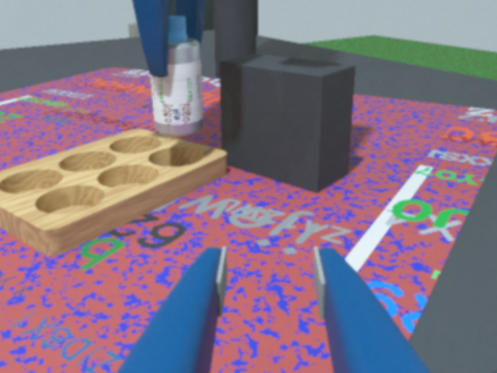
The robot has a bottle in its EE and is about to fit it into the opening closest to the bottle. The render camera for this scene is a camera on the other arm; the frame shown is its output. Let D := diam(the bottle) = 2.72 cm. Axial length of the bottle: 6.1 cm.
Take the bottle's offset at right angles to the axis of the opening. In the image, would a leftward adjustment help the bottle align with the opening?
Yes
